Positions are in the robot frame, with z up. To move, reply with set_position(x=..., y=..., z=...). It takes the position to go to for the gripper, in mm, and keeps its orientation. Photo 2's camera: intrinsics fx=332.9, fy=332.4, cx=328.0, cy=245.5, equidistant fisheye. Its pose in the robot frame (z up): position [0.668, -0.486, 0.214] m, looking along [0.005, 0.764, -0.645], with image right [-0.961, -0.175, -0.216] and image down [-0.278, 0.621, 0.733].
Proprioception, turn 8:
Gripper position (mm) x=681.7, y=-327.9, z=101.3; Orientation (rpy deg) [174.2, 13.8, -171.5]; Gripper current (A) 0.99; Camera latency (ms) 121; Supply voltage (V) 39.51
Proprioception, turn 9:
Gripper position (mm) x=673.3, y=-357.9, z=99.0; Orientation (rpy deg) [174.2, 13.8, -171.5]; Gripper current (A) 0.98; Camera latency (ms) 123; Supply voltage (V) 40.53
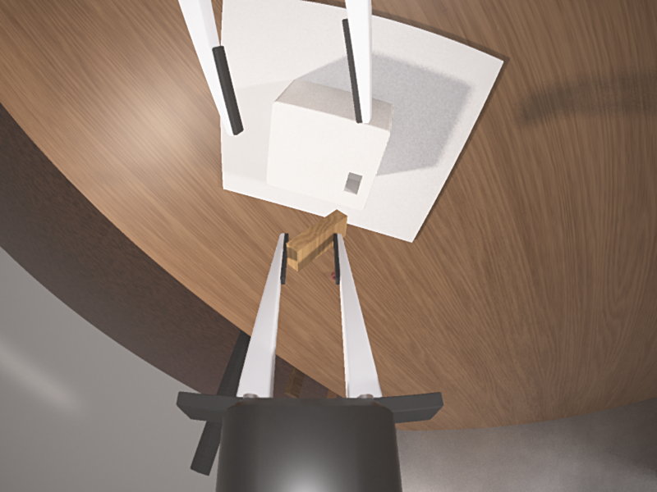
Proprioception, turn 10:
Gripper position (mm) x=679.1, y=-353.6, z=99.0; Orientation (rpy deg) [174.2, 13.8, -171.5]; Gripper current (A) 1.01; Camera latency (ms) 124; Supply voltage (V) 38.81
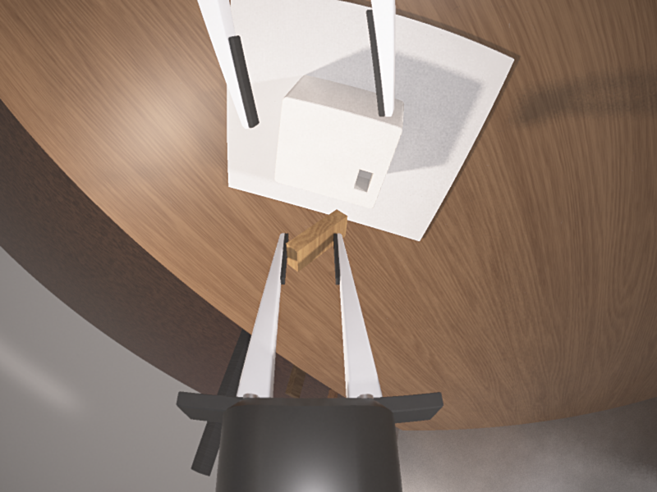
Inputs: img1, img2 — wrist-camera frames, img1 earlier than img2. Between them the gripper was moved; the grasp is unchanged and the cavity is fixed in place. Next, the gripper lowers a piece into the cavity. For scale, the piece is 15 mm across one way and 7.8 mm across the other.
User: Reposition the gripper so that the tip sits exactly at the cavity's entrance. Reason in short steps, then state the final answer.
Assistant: Now at x=679.1, y=-353.6, z=99.0
Move by x=-6.5, y=-0.2, z=-41.0
x: 679.1 - 6.5 = 672.6
y: -353.6 - 0.2 = -353.8
z: 99.0 - 41.0 = 58.0
So: set_position(x=672.6, y=-353.8, z=58.0)
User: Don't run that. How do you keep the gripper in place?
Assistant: set_position(x=679.1, y=-353.6, z=99.0)
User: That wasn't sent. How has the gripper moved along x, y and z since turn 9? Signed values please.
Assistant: x=5.8, y=4.3, z=0.0
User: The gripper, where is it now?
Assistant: x=679.1, y=-353.6, z=99.0
